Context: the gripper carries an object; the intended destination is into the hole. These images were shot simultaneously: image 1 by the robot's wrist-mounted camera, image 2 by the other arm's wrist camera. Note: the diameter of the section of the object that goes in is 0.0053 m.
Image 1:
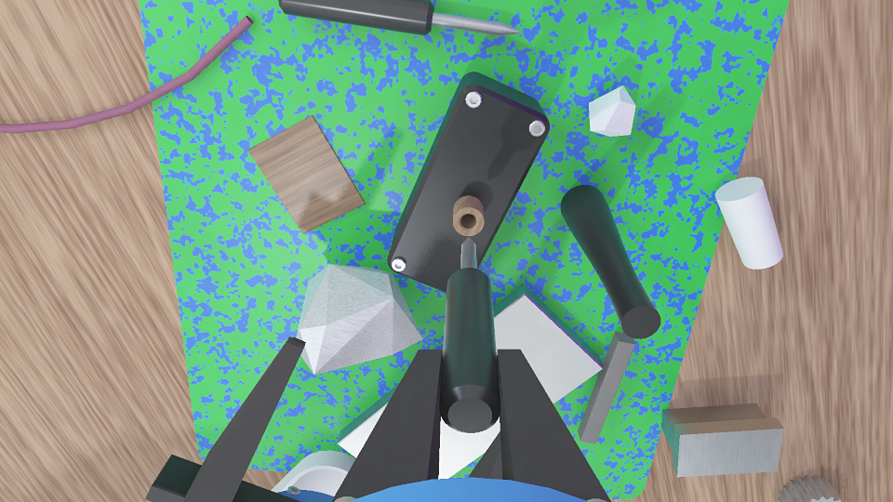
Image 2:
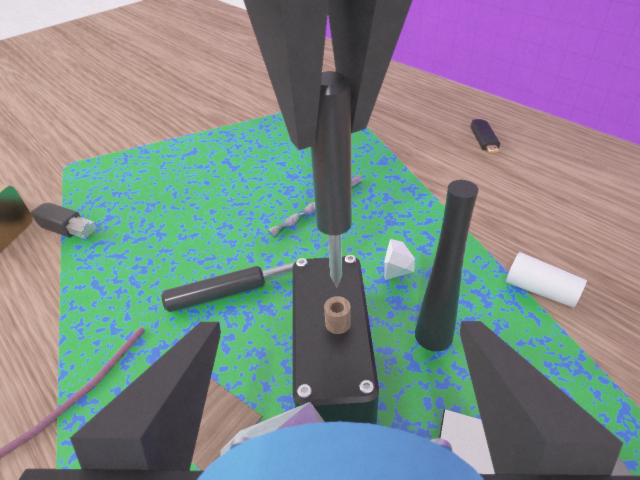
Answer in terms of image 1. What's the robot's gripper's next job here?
It's lined up and straight, so push it straight in.
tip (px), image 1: (468, 238)
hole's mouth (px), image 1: (468, 222)
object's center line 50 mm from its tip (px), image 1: (469, 308)
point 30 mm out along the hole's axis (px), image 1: (468, 255)
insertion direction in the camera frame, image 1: [0.03, -0.42, 0.91]
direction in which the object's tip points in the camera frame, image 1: [0.03, -0.42, 0.91]
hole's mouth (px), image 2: (337, 306)
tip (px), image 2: (336, 286)
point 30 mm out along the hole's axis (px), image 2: (335, 261)
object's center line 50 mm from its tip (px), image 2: (333, 198)
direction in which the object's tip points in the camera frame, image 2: [0.05, 0.72, 0.69]
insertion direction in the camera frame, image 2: [0.05, 0.72, 0.69]
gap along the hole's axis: 14 mm
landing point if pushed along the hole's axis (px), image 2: (337, 307)
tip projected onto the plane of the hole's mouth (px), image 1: (468, 222)

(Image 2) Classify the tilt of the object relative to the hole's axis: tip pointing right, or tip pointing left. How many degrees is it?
0.0°
